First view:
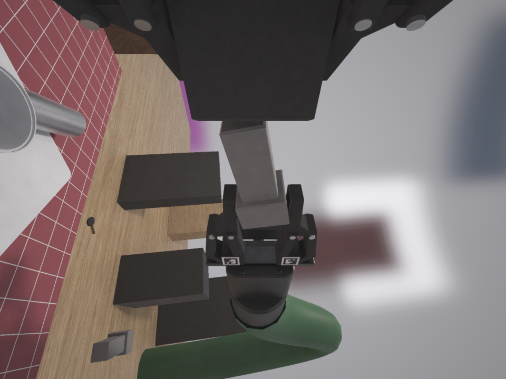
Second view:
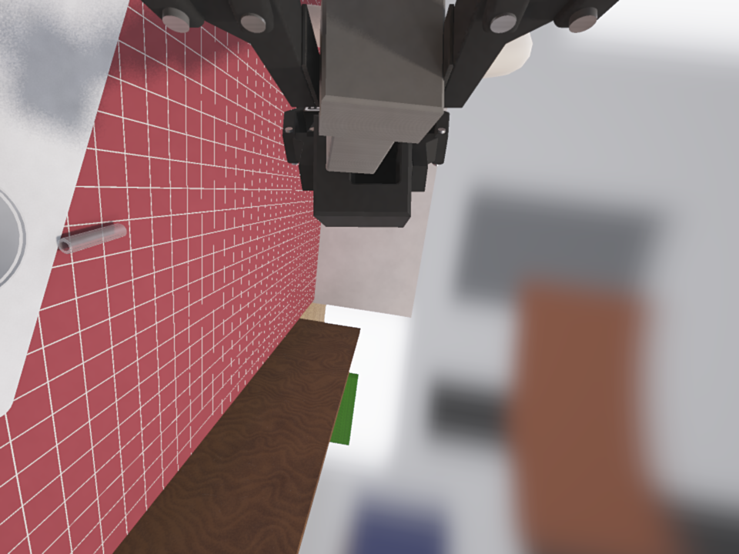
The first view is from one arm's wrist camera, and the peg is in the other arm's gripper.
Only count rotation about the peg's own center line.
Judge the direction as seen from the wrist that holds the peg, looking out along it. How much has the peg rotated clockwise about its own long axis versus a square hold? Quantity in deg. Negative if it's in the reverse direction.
0
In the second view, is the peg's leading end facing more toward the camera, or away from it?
away
